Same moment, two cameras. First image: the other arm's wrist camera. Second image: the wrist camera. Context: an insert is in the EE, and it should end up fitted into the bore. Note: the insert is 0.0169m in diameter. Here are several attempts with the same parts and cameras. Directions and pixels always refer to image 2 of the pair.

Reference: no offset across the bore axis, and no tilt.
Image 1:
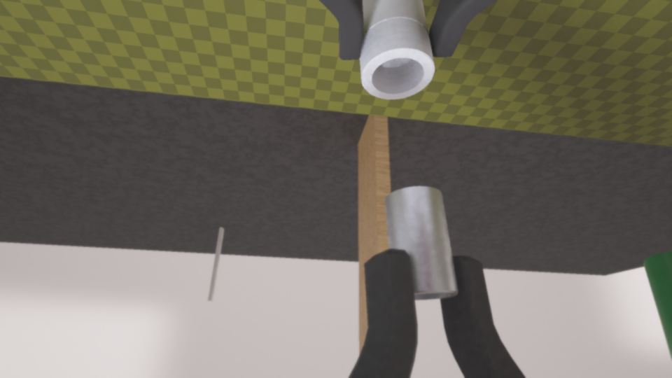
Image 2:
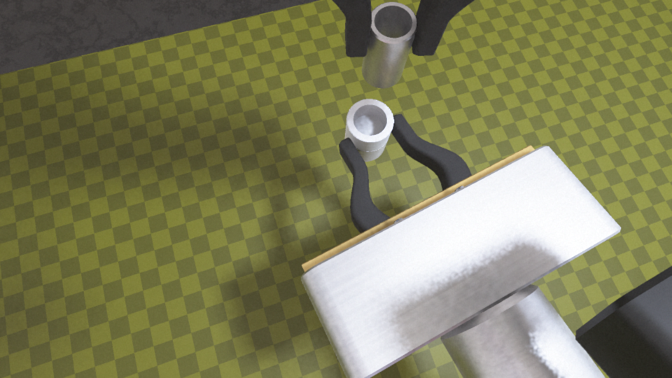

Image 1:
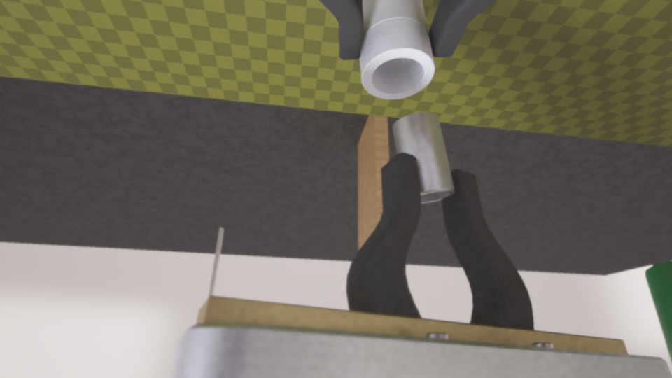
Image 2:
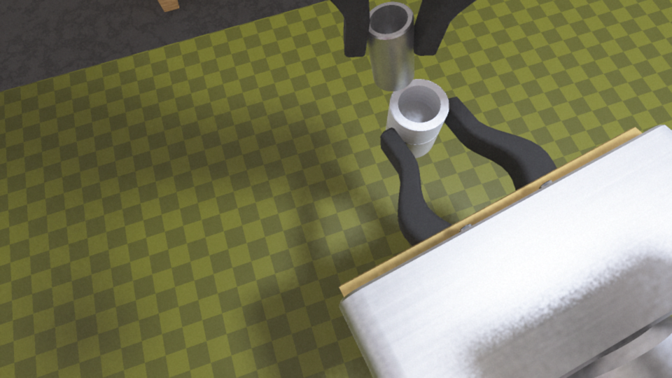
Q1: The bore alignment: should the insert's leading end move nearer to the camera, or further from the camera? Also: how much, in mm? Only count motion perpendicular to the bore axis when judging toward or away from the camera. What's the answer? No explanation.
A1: nearer, 4 mm

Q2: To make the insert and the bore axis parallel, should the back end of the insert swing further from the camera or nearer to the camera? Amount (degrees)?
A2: nearer, 2.5°

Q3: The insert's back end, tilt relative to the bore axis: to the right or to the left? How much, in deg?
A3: left, 9.2°
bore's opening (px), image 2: (419, 103)

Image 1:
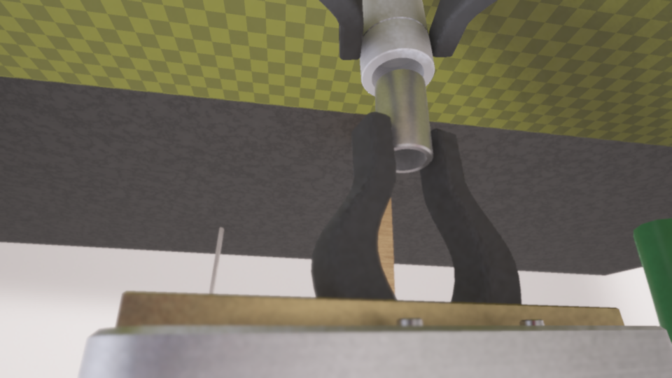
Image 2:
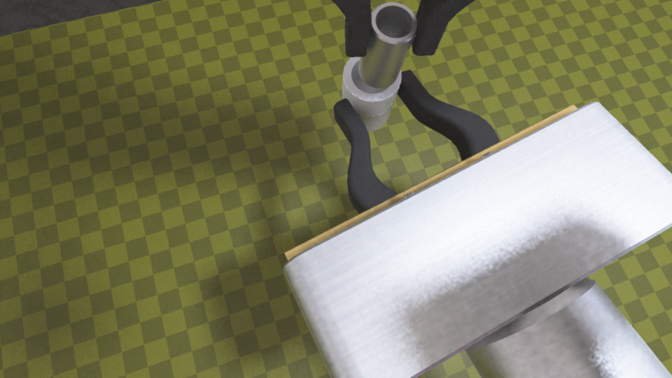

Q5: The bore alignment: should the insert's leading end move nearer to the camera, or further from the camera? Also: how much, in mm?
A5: further, 2 mm

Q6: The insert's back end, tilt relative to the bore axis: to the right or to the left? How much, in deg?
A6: right, 3.6°
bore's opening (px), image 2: (372, 74)

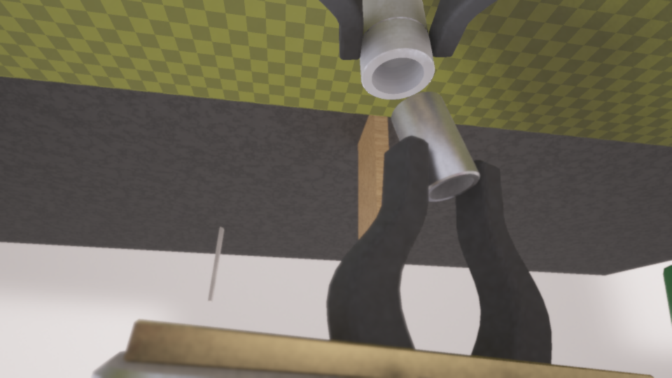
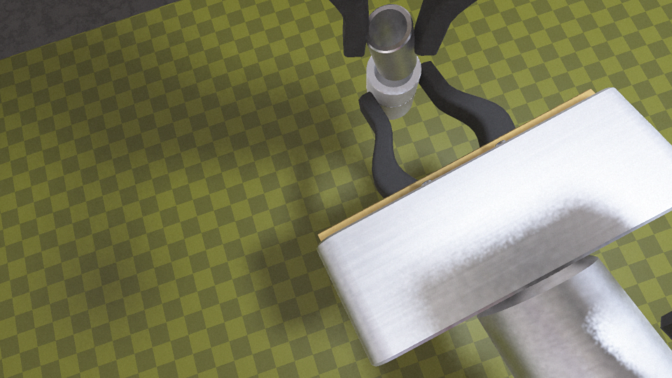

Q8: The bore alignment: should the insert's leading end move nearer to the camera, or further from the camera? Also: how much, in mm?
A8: further, 7 mm

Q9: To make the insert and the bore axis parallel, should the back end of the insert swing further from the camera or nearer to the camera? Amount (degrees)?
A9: further, 9.1°

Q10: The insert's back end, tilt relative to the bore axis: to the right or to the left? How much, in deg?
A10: left, 8.7°
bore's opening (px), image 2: (393, 69)
